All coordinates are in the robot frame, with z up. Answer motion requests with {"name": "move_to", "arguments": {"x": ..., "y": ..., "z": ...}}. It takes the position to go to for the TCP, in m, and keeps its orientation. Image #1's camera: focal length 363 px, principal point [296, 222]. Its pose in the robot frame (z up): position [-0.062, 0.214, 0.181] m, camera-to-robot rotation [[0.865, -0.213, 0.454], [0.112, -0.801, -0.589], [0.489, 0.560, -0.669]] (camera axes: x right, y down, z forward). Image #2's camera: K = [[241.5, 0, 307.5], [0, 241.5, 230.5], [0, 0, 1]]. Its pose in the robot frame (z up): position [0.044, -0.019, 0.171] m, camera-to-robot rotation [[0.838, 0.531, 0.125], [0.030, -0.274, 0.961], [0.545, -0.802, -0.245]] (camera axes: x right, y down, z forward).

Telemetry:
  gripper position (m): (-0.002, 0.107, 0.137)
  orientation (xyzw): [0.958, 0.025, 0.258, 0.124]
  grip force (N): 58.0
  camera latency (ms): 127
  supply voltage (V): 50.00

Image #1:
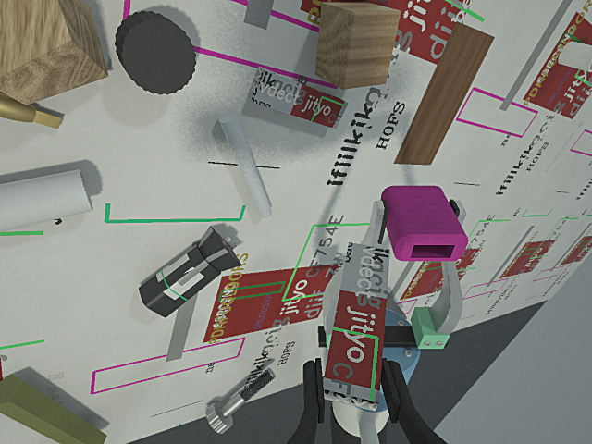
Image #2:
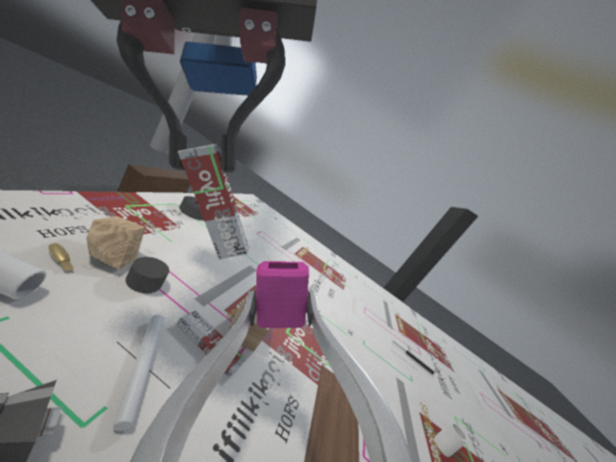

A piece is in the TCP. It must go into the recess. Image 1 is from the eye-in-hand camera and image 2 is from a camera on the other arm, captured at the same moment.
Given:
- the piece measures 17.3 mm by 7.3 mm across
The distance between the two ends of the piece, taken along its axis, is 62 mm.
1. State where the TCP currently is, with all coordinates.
(-0.002, 0.107, 0.137)
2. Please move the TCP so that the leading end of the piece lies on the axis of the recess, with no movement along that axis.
{"name": "move_to", "arguments": {"x": 0.024, "y": 0.105, "z": 0.152}}
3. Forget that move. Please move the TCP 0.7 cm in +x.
{"name": "move_to", "arguments": {"x": 0.005, "y": 0.107, "z": 0.137}}
